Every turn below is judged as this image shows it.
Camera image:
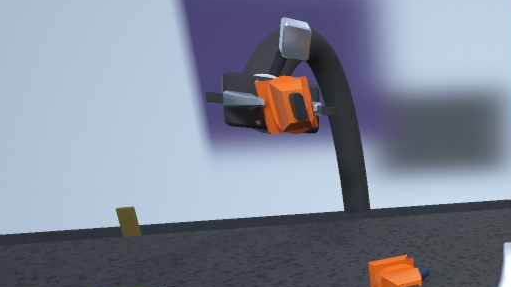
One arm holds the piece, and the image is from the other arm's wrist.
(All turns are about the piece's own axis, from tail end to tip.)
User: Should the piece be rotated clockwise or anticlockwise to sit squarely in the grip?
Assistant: clockwise
